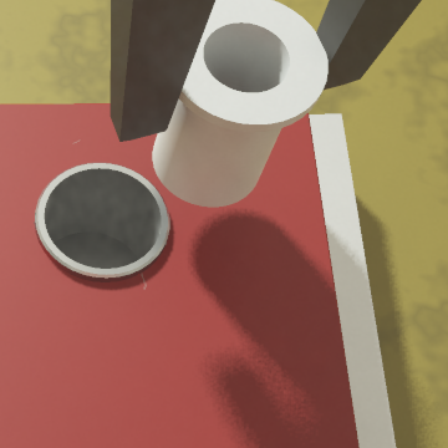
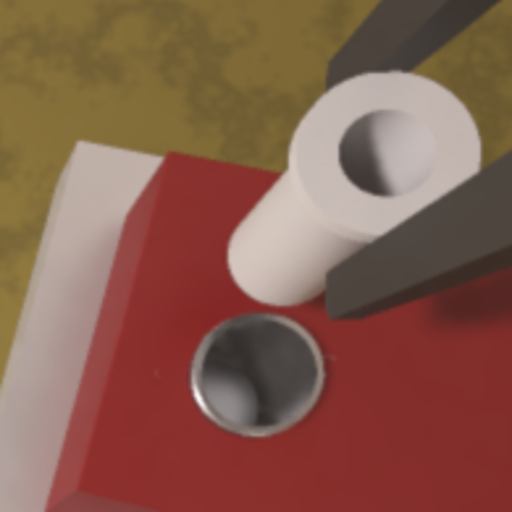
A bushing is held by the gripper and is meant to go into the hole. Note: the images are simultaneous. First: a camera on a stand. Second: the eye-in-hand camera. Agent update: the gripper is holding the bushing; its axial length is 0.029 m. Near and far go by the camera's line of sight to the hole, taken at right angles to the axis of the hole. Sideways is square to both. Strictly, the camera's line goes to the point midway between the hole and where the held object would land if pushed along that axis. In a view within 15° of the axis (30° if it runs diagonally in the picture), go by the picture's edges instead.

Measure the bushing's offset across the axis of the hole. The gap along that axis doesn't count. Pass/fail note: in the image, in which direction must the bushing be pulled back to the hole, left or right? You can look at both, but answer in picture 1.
Left
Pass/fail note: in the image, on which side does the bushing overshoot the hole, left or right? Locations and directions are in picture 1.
Right
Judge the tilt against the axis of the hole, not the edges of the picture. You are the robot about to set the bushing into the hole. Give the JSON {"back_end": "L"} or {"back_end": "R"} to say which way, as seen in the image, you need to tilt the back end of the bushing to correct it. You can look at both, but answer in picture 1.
{"back_end": "L"}
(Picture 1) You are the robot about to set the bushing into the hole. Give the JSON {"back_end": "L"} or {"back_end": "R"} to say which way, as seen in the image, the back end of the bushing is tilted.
{"back_end": "R"}
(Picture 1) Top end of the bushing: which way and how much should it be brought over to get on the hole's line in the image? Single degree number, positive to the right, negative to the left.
-2.6°
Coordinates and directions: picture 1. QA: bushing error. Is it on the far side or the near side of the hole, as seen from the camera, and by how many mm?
Far side, 9 mm
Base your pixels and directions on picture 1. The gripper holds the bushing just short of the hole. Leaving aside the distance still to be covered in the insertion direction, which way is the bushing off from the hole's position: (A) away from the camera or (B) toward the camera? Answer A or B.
A
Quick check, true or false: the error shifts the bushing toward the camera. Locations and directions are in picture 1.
False
